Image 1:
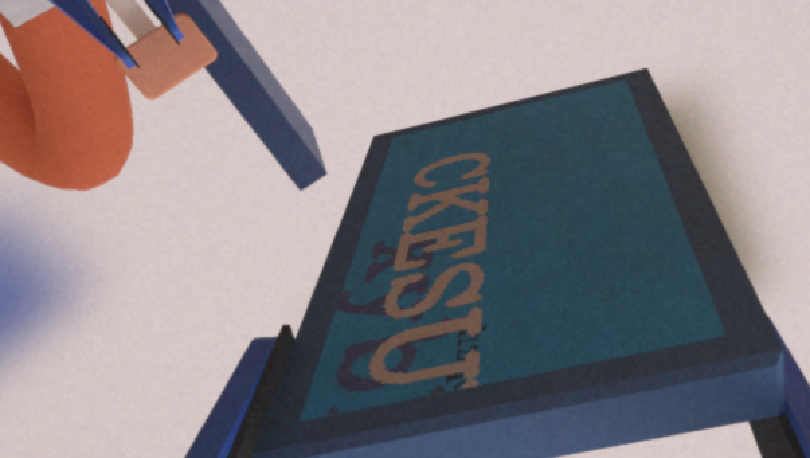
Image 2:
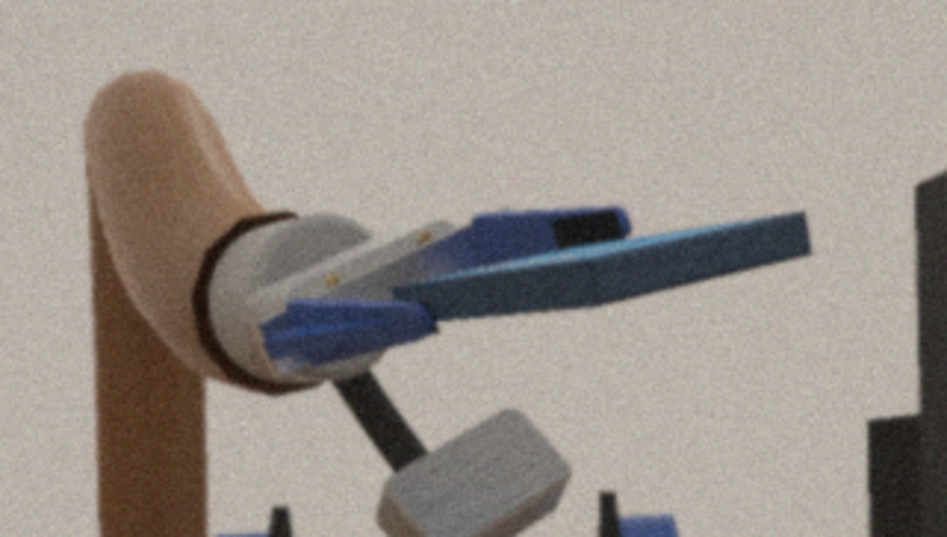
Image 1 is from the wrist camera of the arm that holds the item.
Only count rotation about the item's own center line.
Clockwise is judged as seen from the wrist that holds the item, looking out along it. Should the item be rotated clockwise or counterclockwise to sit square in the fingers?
clockwise
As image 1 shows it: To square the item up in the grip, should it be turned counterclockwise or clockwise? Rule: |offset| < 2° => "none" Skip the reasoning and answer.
clockwise
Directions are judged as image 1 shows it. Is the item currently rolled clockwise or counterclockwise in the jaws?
counterclockwise
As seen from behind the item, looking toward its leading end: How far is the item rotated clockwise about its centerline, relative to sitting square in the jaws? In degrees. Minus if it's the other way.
-11.8
